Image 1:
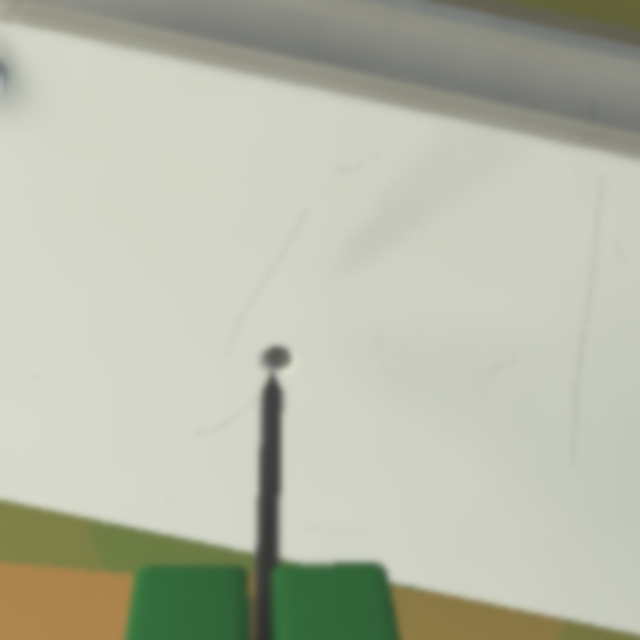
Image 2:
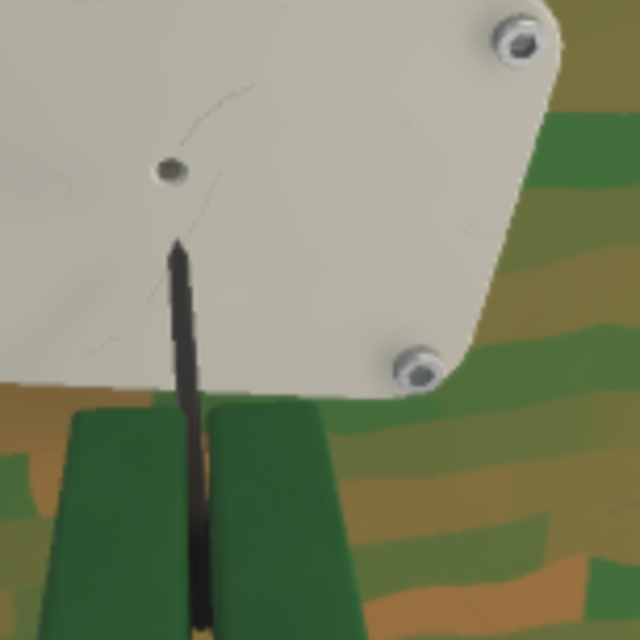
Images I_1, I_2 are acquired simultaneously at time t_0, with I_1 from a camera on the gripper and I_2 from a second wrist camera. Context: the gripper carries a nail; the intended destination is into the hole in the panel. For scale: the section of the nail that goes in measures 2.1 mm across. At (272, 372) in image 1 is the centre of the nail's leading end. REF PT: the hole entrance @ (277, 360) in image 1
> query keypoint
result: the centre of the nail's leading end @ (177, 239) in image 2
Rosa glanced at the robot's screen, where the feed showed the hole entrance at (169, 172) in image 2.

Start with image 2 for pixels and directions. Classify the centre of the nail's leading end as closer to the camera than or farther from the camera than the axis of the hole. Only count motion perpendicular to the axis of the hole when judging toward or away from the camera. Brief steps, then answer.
Image 2: leading end at (177, 239), hole at (169, 172)
Image 1: leading end at (272, 372), hole at (277, 360)
Let g be the gap along the axis, d the offset away from image 2's camera, and s the offset to the right in image 2
s ≈ -0.5 mm
In image 2 it looks 6.4 mm out along the axis: 0.61 g + 0.79 d = 6.4
In image 1 it looks 1.2 mm out along the axis: 0.57 g - 0.8 d + 0.21 s = 1.2
Solving: g = 6.6 mm, d = 3.0 mm
Final answer: Farther
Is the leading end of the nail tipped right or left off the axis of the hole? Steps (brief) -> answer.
Leading end at (177, 239)
30 mm back along its center line: (192, 461)
If it were straight, that would be at (219, 474)
The difference has a component of 24.2 px left
At about 12.22 px/mm, that's 24.2 / 12.22 = 2.0 mm
Its tail end leans asin(2.0 / 30) = 4° that way, so its leading end points right
Final answer: Right
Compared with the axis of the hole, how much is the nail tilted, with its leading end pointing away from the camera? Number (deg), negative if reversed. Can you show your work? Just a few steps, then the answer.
If it were straight, the nail would be seen about 40° from end-on
It's seen about 36° from end-on
Its tail end leans 40 - 36 = 4° closer to the camera, so its leading end points farther from the camera
Final answer: 4
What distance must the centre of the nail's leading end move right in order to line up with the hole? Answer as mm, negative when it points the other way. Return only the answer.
0.5
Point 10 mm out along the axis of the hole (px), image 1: (268, 420)
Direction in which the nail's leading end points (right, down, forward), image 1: [0.04, -0.66, 0.75]
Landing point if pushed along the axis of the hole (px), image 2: (169, 197)
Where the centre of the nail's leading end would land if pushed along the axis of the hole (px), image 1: (278, 333)
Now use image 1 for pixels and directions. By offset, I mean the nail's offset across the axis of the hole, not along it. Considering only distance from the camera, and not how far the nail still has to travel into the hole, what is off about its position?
It is too close to the camera
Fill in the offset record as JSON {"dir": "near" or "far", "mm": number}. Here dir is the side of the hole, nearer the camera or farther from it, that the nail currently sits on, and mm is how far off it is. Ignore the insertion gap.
{"dir": "near", "mm": 3.1}
